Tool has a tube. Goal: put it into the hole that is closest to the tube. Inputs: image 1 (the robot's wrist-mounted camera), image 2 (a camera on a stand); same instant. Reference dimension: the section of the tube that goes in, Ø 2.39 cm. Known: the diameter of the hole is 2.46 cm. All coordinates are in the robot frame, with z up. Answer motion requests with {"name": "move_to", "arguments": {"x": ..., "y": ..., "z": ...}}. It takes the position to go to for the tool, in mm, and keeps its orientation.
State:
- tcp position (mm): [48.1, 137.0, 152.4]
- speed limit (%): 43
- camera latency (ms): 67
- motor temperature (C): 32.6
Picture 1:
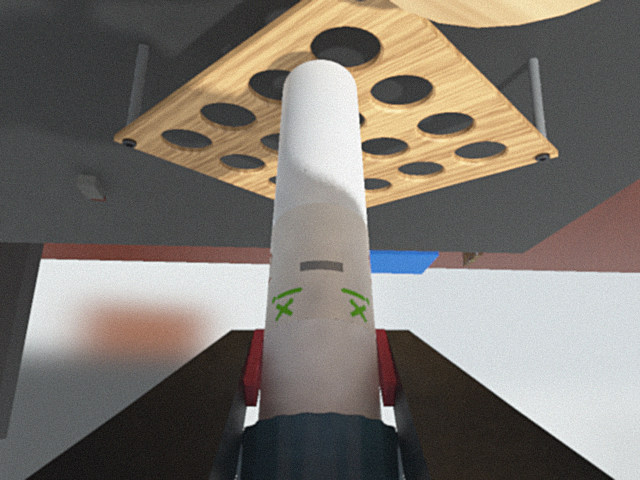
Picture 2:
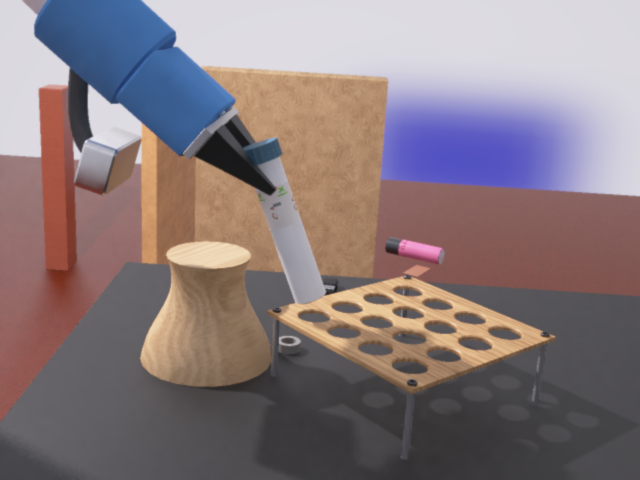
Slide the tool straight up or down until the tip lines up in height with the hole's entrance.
{"name": "move_to", "arguments": {"x": 48.1, "y": 137.0, "z": 135.2}}
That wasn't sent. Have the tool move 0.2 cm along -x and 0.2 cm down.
{"name": "move_to", "arguments": {"x": 46.1, "y": 137.0, "z": 150.4}}
